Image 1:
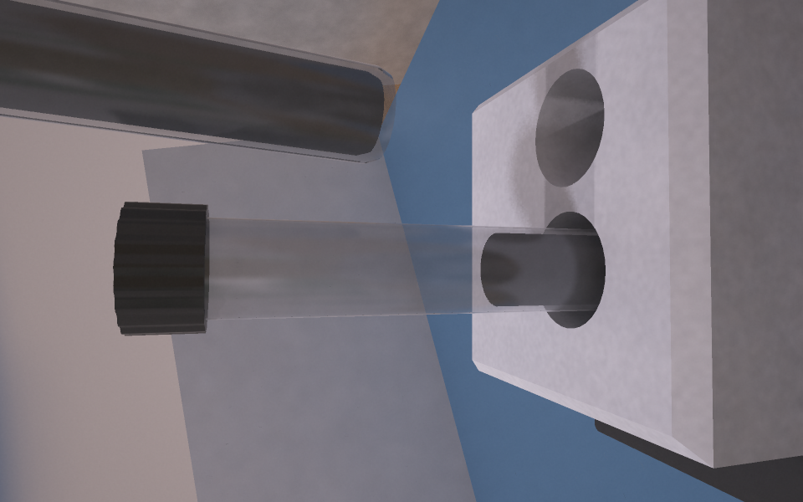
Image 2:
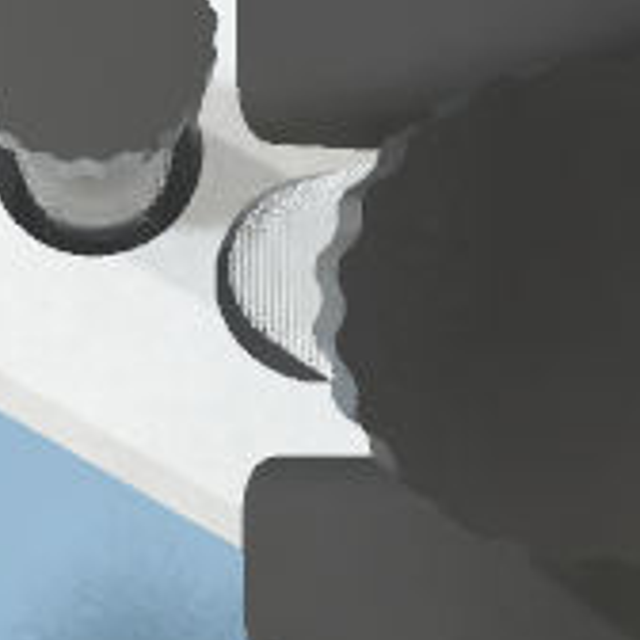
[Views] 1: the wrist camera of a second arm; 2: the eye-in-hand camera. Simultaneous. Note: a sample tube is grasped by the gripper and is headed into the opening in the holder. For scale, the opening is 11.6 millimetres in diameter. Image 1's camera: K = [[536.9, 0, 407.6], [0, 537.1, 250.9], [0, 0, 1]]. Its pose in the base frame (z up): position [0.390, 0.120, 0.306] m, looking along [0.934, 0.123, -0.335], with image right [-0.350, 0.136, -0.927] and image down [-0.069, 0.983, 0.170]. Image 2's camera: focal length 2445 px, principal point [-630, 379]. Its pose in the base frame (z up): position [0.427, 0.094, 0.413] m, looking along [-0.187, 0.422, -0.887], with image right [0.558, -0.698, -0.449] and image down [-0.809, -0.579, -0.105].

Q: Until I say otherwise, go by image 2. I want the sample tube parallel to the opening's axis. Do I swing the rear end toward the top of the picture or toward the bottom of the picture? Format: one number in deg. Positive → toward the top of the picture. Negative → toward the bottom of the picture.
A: 5

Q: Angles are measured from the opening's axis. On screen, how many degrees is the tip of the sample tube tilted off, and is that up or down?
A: 5°, up

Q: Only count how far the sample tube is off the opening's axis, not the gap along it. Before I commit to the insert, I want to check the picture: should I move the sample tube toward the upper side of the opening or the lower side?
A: Move it toward the upper side in the picture.

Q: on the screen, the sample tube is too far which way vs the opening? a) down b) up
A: a

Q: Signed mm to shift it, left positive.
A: -1.7 mm

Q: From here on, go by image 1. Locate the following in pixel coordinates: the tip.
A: [380, 117]

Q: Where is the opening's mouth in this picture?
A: [566, 129]

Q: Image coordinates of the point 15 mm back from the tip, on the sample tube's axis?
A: [191, 85]

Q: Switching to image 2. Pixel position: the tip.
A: [320, 266]

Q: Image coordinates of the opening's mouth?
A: [325, 278]

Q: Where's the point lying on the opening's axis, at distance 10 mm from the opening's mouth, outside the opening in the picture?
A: [341, 264]

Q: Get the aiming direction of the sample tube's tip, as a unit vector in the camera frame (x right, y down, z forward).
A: [0.29, -0.06, 0.96]

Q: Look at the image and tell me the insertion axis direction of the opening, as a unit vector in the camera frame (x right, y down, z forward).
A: [0.29, 0.03, 0.96]

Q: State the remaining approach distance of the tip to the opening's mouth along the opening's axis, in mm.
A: 19.7 mm

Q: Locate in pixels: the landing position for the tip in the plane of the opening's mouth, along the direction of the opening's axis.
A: [292, 294]

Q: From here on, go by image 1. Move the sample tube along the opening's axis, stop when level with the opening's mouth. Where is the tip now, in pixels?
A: [576, 135]

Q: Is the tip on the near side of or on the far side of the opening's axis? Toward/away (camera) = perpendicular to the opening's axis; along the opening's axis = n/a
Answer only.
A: Near side

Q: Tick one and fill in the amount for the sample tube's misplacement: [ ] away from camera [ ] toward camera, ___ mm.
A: Toward camera, 1.9 mm
